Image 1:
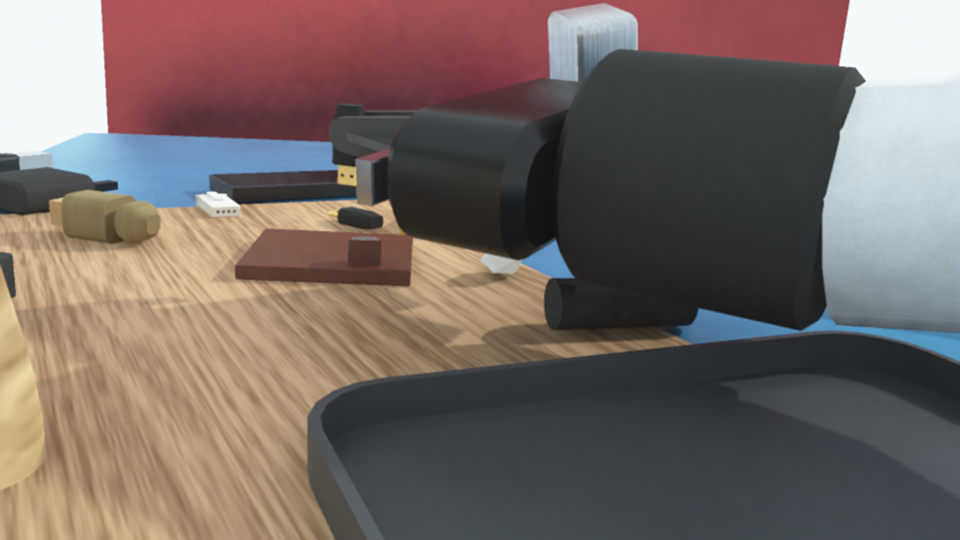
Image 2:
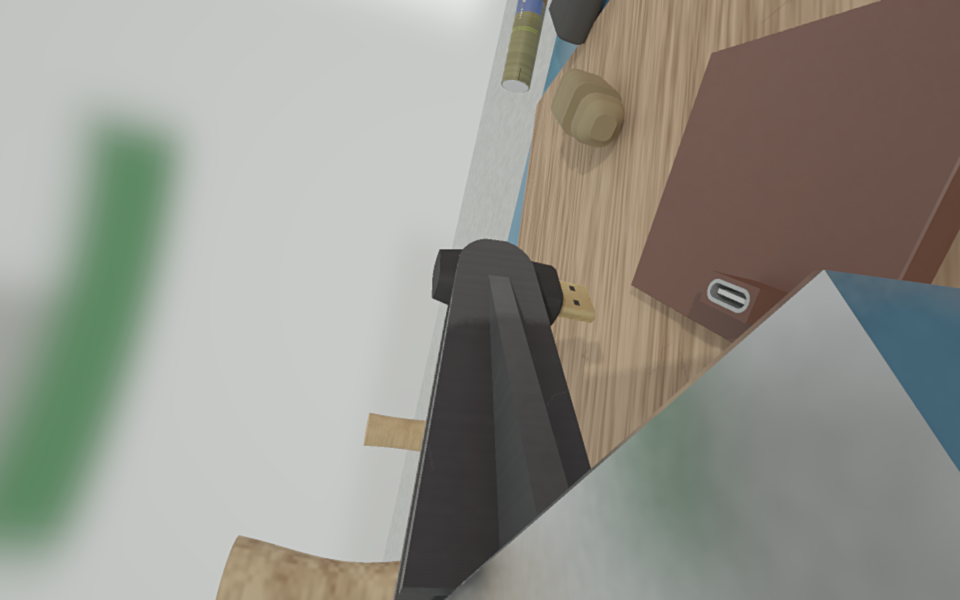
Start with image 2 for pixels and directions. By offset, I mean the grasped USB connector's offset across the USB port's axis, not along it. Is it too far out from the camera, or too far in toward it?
Too far out from the camera, 7.1 mm.
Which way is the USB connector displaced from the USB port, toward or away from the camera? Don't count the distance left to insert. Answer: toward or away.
away
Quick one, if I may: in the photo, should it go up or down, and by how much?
Up, 6.4 mm
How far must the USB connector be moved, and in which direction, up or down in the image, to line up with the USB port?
6.4 mm up
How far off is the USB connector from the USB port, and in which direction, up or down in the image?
6.4 mm down
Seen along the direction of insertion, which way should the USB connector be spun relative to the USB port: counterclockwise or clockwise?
It should be spun counterclockwise.
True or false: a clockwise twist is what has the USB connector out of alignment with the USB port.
True
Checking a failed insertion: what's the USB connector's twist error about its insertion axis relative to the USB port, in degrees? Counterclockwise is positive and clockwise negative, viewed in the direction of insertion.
-25°
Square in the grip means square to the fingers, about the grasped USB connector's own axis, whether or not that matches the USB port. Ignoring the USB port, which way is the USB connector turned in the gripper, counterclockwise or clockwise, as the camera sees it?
It's turned counterclockwise in the gripper.
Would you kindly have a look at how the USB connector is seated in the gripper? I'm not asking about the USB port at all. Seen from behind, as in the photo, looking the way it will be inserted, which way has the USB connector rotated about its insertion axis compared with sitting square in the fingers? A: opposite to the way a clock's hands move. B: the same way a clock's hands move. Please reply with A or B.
A
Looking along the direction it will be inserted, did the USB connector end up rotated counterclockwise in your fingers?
Yes
